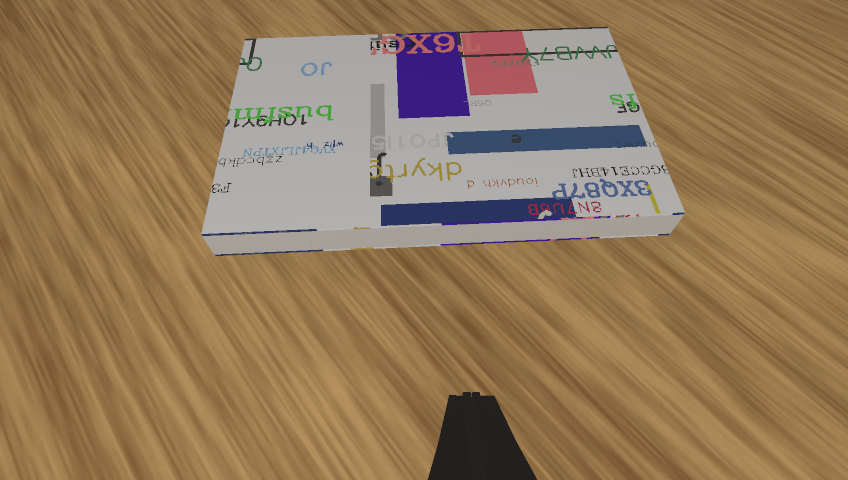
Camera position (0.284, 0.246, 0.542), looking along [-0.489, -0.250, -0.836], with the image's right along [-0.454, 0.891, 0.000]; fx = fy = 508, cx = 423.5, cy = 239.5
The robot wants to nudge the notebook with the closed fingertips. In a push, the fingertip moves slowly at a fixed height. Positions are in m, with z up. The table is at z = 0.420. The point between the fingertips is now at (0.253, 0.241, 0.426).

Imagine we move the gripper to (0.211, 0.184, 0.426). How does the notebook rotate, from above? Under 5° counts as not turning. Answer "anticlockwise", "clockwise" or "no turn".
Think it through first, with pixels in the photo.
The push goes from (470, 413) to (349, 191).
In the photo, it goes mostly up.
The center of mass is at (435, 127).
The push's line passes left of the center of mass.
Pushing up, left of the center of mass, turns it clockwise.
Answer: clockwise
